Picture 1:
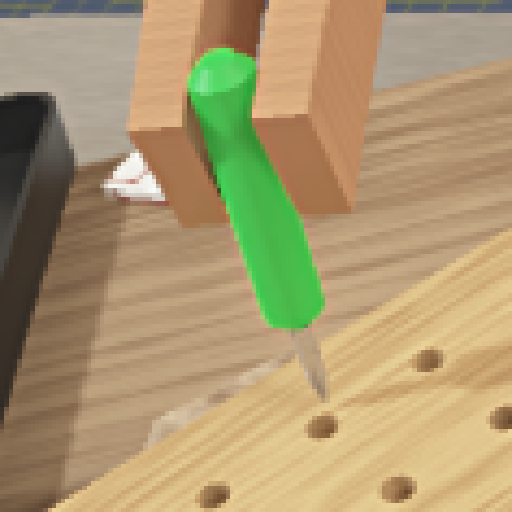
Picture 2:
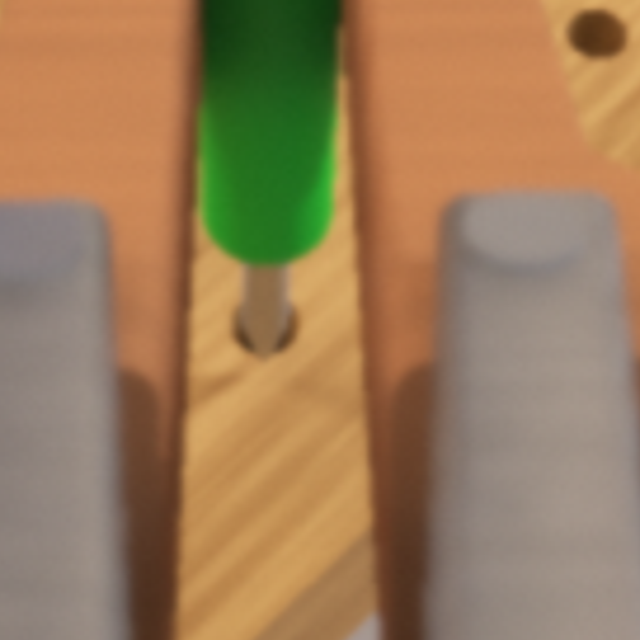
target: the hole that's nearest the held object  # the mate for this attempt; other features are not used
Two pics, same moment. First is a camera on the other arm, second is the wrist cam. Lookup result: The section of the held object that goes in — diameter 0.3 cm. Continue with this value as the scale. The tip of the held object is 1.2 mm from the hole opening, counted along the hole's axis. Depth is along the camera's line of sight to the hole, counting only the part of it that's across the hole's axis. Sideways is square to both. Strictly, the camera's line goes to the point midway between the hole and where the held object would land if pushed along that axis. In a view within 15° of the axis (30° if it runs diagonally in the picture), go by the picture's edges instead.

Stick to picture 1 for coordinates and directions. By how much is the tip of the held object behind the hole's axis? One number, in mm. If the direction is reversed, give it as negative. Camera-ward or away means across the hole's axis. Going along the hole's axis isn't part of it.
+3.2
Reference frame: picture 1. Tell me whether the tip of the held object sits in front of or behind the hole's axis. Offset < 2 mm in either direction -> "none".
behind
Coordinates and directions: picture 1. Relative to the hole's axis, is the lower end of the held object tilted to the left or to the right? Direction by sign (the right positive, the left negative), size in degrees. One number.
+1
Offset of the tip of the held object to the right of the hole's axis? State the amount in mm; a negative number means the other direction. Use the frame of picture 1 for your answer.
+1.3
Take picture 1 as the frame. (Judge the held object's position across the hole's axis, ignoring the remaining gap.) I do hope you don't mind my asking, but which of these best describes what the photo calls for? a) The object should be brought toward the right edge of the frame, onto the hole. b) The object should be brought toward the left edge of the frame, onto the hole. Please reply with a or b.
b
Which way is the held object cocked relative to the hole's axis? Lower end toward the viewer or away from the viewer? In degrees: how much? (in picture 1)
away, 1°
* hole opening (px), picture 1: (322, 426)
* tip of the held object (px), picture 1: (325, 402)
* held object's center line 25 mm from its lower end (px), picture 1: (276, 251)
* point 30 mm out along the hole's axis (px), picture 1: (266, 240)
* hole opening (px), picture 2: (265, 323)
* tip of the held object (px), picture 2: (264, 360)
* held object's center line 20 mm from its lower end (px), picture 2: (268, 169)
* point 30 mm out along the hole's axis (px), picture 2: (262, 35)
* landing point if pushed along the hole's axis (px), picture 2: (264, 369)
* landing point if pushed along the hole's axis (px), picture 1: (327, 408)
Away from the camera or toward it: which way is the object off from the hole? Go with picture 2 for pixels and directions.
toward
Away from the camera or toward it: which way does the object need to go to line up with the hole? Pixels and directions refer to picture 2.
away
